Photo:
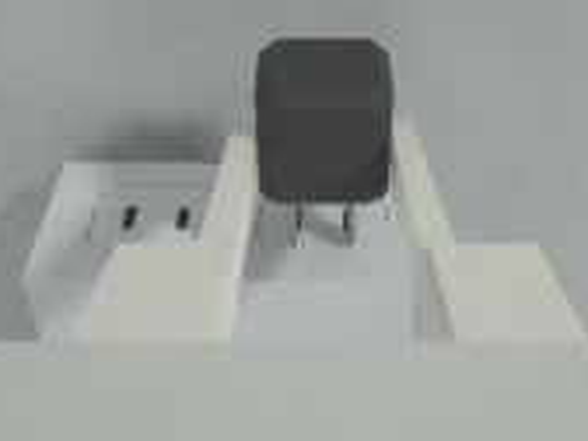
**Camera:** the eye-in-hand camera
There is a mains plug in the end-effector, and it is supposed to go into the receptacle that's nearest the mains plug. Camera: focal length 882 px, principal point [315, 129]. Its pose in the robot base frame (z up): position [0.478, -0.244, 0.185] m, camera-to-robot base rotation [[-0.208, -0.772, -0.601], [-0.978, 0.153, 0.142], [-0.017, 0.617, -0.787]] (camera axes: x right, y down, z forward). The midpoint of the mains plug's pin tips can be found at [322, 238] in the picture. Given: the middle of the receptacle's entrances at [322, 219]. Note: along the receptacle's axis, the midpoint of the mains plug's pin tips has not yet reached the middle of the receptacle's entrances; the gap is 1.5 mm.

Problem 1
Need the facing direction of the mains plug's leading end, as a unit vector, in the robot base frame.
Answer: [-0.98, 0.21, 0.03]

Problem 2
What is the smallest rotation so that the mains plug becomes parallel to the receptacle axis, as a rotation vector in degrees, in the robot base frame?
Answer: [0, -2, 0]

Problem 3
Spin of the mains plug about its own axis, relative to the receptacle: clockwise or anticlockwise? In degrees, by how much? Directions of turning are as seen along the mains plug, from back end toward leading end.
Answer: 1° anticlockwise

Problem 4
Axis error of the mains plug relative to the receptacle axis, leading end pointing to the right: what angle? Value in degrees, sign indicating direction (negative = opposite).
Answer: 0

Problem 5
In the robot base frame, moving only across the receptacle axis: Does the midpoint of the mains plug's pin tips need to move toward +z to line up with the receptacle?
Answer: no

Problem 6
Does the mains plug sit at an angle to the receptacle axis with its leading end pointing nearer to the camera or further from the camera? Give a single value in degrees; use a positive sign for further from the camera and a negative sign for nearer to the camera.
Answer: -2

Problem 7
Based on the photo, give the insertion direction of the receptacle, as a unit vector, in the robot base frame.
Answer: [-0.98, 0.20, 0.00]

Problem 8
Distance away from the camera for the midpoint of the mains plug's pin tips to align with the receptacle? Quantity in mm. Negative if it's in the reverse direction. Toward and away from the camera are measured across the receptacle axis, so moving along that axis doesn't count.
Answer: 8

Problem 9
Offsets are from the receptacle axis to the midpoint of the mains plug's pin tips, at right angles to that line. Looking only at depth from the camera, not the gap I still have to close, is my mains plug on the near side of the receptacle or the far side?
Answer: It's on the near side.
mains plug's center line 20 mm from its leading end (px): [323, 170]
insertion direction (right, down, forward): [0.01, 0.79, 0.62]
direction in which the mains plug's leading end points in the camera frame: [0.00, 0.81, 0.59]
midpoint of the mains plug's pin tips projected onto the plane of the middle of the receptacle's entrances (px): [322, 243]
